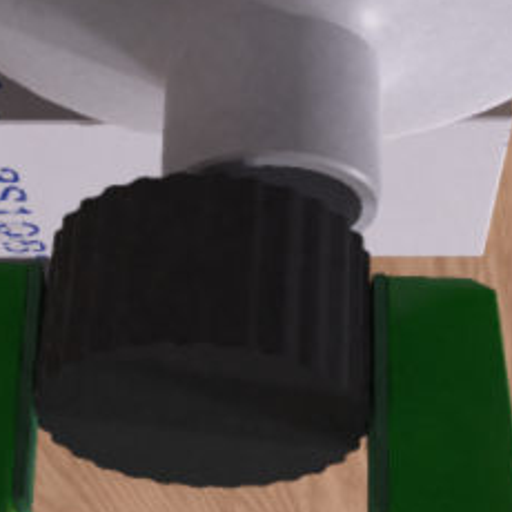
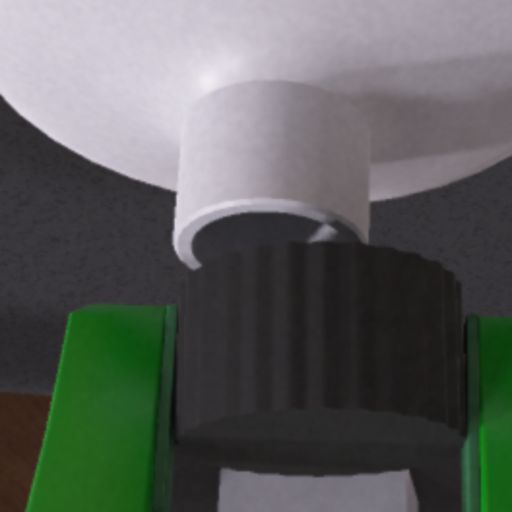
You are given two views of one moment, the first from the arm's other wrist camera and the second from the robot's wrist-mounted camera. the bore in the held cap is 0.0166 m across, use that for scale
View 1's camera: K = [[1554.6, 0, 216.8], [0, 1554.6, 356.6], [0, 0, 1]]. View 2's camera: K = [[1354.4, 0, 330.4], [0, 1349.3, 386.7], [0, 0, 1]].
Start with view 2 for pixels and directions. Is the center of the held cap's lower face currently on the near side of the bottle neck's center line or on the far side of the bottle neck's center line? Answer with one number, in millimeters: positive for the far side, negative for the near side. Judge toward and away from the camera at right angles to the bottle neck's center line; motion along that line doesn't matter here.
-1

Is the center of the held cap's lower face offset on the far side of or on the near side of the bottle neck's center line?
Near side
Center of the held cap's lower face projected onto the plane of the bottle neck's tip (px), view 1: (213, 211)
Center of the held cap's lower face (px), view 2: (320, 294)
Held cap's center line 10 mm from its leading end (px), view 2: (320, 425)

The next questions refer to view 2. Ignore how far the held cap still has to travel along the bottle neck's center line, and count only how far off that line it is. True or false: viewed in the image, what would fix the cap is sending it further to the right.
False

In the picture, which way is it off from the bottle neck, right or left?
right
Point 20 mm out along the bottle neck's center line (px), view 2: (258, 506)
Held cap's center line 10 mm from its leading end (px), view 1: (201, 400)

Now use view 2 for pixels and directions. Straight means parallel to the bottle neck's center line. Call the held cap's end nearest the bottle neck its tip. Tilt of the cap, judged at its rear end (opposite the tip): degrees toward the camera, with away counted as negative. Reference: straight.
-6.4°

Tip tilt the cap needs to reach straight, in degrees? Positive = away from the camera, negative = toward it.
+6.4°
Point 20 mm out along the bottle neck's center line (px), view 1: (266, 503)
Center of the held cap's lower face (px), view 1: (211, 262)
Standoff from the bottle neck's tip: 4 mm
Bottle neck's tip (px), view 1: (270, 208)
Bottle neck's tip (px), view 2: (271, 251)
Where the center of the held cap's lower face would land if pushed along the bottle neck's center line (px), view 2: (321, 249)
